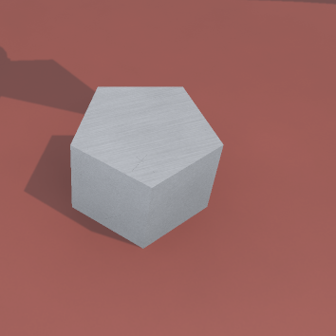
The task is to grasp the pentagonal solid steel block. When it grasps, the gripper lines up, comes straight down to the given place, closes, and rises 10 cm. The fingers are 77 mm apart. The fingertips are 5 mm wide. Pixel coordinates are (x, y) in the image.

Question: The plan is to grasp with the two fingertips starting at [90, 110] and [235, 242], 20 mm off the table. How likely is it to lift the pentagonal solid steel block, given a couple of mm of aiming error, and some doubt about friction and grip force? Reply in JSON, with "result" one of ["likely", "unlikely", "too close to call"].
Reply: {"result": "likely"}
